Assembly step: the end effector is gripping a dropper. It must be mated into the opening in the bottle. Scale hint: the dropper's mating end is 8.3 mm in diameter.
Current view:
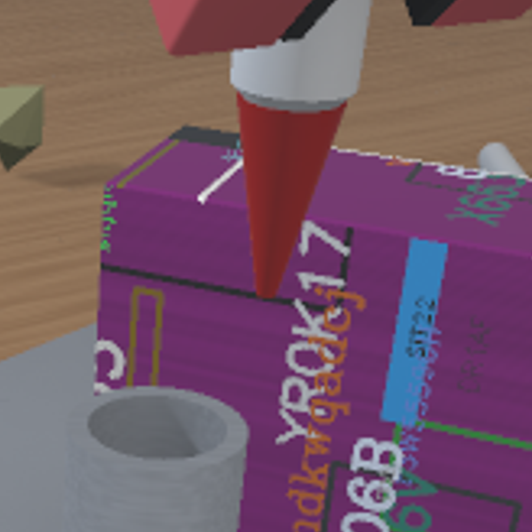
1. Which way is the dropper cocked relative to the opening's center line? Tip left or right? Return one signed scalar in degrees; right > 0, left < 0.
-0.8
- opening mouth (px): (157, 426)
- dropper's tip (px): (266, 294)
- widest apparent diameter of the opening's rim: 139 px
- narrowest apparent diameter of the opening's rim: 64 px
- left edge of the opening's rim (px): (88, 420)
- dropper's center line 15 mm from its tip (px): (291, 103)
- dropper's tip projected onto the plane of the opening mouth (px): (250, 428)
